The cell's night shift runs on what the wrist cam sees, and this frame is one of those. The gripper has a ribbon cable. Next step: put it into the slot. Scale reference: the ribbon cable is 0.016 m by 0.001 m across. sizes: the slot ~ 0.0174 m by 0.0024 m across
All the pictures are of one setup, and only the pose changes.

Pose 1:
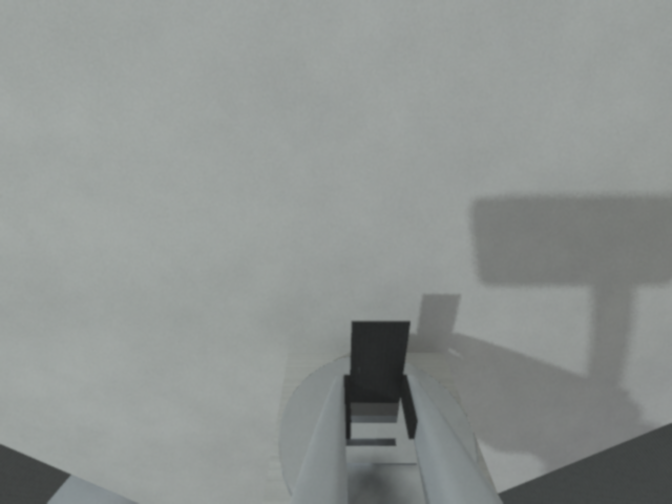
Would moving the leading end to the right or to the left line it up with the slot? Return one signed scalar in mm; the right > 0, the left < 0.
0
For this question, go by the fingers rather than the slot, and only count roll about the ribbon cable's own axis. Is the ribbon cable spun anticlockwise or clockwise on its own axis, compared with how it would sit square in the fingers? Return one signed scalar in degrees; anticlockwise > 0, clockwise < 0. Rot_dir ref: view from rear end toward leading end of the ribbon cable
0
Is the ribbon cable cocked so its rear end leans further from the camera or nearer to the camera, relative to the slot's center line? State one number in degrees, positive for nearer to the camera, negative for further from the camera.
0
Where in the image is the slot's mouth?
(371, 441)

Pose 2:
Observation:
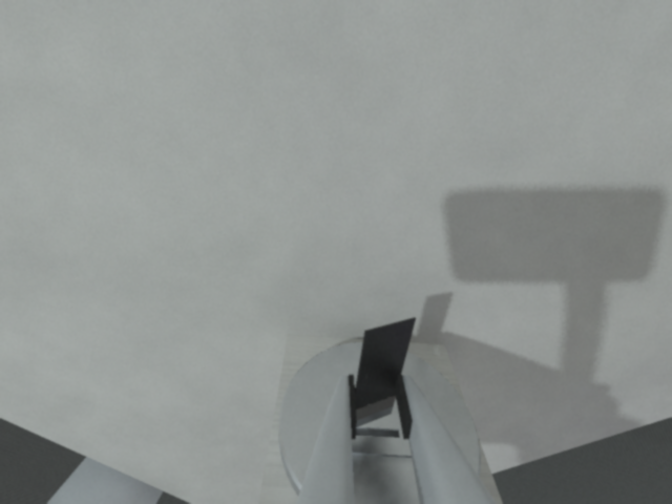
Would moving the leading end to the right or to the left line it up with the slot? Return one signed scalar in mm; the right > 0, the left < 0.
2
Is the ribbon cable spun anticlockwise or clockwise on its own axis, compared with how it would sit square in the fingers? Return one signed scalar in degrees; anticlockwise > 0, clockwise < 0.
24
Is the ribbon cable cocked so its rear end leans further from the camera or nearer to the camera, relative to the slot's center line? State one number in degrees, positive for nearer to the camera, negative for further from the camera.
-1
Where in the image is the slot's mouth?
(374, 432)
